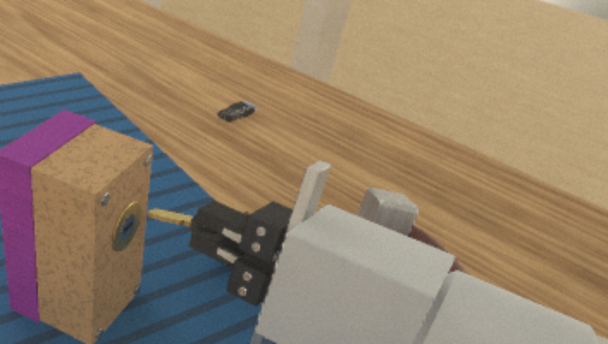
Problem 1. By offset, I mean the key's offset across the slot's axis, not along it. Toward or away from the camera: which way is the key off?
Away from the camera

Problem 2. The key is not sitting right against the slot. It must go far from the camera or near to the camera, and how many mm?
Near to the camera, by 14.8 mm.

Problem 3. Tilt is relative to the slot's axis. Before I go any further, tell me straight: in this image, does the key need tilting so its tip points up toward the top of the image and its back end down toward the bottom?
Yes

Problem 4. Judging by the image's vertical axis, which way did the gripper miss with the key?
Up

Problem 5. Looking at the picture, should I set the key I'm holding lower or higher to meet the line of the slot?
lower

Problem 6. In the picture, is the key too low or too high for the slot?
It's too high in the picture.
